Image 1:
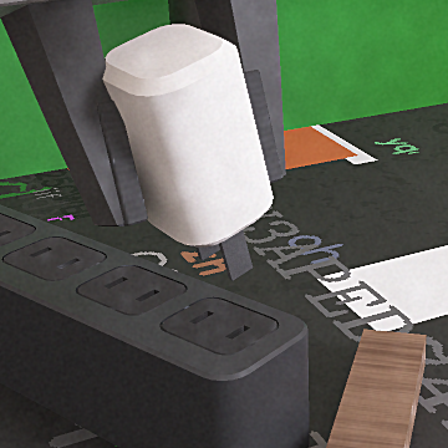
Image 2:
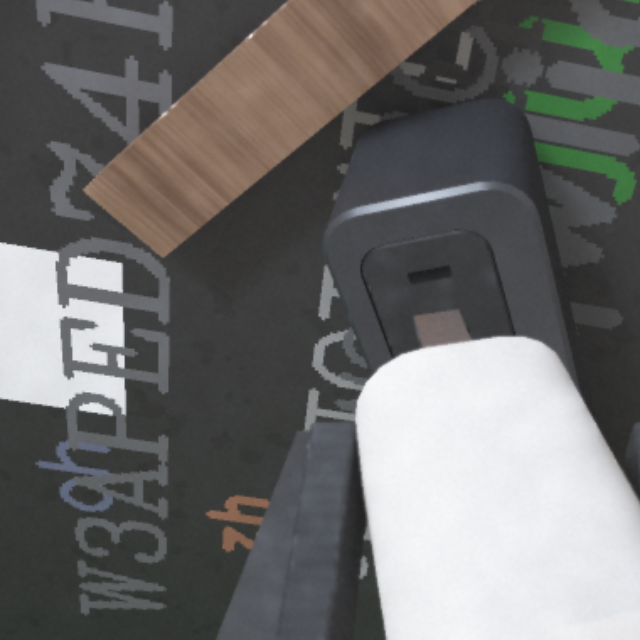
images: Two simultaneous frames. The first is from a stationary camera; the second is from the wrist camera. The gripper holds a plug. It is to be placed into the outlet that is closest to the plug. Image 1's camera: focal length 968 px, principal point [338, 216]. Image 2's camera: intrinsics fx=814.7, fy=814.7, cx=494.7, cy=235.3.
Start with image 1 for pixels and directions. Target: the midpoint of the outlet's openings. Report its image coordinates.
[219, 324]
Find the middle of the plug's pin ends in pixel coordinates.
[226, 264]
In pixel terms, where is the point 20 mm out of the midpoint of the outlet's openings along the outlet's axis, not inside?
[215, 254]
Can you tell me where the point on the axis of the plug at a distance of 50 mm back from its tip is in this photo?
[173, 83]
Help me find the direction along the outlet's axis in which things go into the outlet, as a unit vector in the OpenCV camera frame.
[0.00, 0.92, 0.40]
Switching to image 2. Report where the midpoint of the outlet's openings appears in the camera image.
[440, 306]
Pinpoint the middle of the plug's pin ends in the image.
[437, 353]
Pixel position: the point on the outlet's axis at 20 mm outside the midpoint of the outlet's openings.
[432, 386]
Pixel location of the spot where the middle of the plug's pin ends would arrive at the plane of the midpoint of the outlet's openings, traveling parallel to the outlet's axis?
[445, 275]
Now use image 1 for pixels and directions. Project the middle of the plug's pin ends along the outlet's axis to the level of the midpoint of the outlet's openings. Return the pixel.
[229, 335]
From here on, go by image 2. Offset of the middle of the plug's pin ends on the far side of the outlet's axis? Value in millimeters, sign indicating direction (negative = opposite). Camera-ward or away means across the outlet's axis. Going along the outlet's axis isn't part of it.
-6
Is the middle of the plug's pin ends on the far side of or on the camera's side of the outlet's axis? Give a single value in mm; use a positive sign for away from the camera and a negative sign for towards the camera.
-6
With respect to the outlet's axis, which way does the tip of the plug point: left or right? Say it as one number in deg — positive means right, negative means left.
-14
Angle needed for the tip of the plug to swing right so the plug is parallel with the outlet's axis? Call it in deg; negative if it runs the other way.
14
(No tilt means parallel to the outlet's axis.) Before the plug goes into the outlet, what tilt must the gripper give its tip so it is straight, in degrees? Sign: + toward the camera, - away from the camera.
+4°
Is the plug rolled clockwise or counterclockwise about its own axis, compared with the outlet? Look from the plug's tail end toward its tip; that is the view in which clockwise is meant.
clockwise
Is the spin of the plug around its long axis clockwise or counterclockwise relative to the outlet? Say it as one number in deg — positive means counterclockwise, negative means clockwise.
-13
